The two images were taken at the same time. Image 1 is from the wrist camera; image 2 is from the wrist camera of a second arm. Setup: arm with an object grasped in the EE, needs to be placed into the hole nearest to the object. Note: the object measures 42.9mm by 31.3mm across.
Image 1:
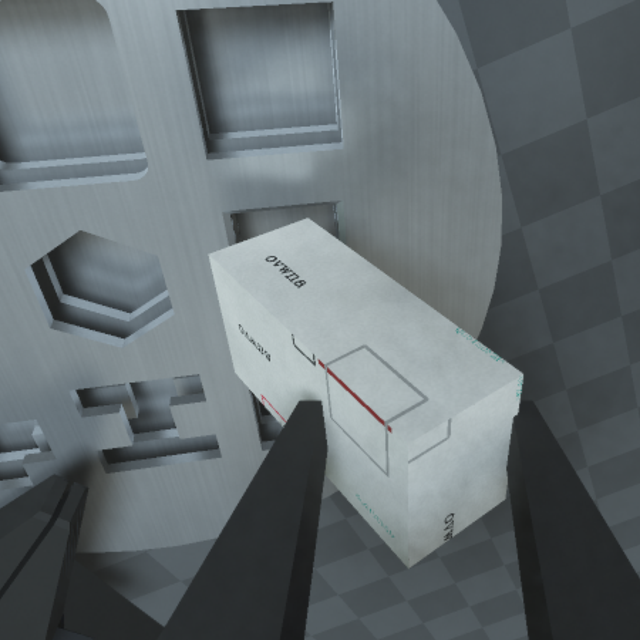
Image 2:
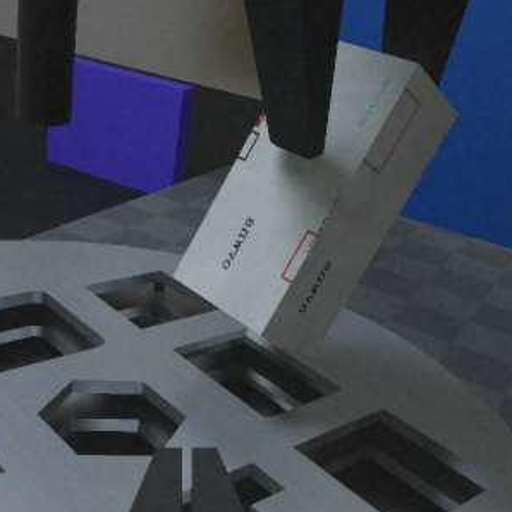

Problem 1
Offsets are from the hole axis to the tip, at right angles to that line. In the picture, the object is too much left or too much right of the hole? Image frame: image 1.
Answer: Too much left

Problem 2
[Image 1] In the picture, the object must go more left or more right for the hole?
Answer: More right

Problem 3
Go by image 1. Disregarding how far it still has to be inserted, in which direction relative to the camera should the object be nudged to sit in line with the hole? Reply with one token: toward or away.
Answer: away

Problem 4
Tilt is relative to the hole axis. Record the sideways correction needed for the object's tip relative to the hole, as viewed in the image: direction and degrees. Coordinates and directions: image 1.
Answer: Right, 28°
